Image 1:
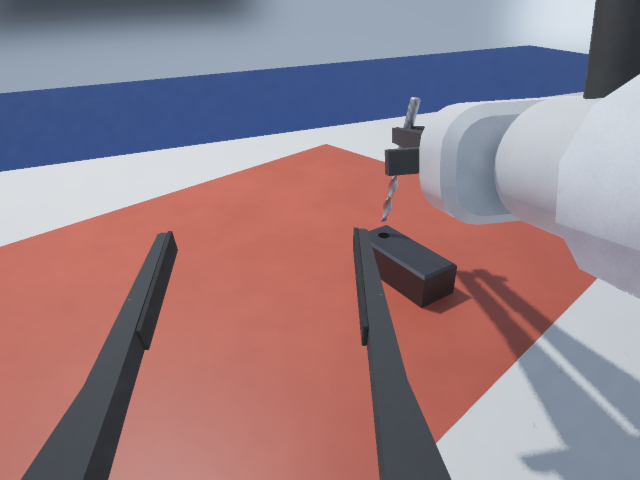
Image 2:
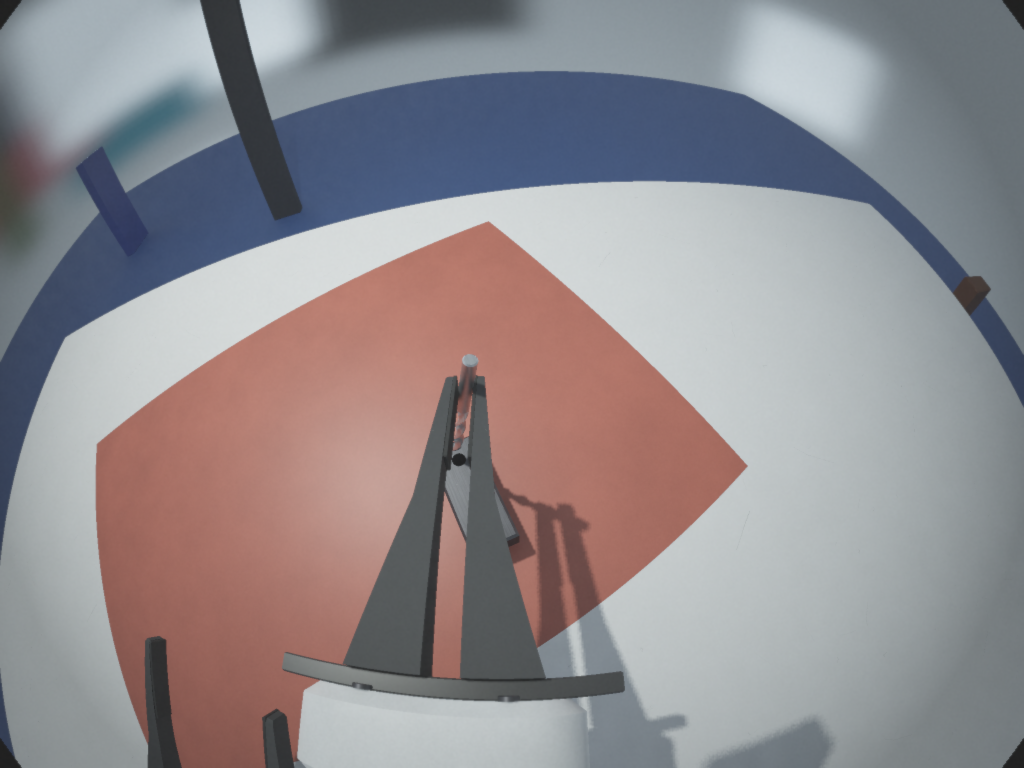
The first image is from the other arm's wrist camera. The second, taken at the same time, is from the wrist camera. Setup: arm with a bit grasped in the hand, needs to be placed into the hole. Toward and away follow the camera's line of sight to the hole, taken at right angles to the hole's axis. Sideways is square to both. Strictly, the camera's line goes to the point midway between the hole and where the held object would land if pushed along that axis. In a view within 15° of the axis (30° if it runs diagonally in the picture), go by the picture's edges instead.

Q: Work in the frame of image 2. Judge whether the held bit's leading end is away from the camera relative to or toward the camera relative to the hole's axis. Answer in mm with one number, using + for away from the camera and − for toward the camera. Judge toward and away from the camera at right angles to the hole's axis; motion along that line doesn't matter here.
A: +2

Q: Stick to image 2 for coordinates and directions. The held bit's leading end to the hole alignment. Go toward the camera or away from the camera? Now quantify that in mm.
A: toward, 2 mm

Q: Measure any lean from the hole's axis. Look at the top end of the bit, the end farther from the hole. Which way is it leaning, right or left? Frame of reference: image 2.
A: Right

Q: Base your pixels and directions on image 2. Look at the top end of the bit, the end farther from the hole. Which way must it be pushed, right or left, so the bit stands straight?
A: Left

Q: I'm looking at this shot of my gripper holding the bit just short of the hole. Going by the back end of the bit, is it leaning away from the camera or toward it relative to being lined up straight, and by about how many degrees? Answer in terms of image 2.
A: Toward the camera, 5°

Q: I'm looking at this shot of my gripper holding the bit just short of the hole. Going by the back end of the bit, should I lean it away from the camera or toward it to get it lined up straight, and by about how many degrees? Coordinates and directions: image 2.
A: Away from the camera, 5°
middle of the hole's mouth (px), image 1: (384, 235)
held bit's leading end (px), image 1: (383, 220)
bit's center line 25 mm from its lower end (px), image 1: (392, 185)
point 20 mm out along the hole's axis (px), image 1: (385, 208)
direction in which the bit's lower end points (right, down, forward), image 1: [-0.17, 0.87, 0.46]
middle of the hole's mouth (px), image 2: (458, 459)
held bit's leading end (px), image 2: (456, 448)
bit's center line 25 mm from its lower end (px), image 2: (459, 427)
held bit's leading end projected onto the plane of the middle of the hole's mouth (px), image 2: (459, 455)
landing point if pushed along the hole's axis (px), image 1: (383, 233)
